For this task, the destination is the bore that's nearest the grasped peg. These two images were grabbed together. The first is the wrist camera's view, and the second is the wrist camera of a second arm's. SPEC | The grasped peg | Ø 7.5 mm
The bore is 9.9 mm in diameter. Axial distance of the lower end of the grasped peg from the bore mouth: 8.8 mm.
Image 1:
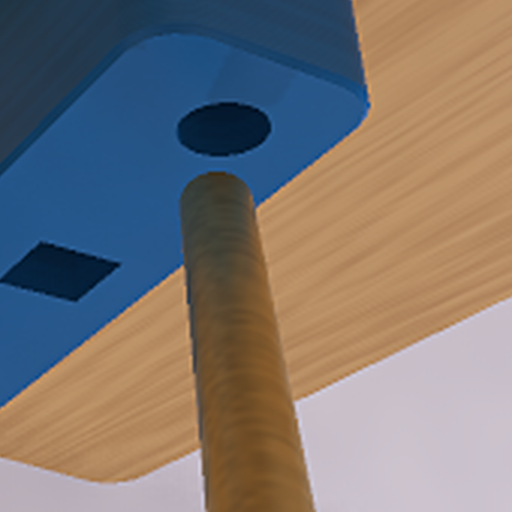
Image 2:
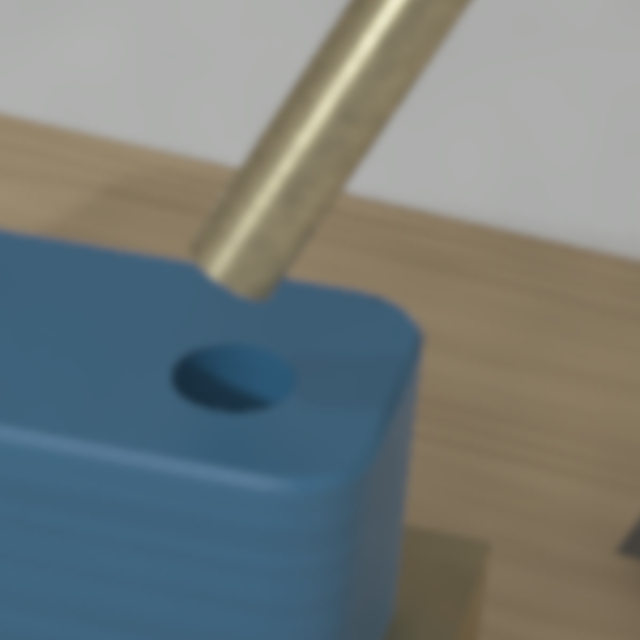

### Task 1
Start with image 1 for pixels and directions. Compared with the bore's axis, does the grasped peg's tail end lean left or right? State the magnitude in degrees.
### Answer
2° right
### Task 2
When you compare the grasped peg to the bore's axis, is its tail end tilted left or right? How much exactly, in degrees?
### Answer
2° right
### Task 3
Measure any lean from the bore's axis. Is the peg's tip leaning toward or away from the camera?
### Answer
It's leaning away from the camera.
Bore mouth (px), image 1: (223, 130)
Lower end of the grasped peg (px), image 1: (216, 205)
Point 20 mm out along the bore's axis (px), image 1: (239, 305)
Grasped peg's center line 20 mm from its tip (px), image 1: (231, 311)
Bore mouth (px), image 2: (233, 378)
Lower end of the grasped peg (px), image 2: (228, 271)
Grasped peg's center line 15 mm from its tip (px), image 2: (339, 106)
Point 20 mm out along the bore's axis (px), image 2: (246, 146)
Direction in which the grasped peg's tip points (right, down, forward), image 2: [-0.50, 0.73, 0.45]
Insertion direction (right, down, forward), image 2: [0.01, 0.76, 0.65]
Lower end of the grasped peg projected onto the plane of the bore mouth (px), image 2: (223, 369)
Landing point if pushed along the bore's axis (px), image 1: (210, 132)
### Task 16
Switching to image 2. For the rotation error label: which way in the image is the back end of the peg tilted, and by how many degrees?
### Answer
Right, 30°
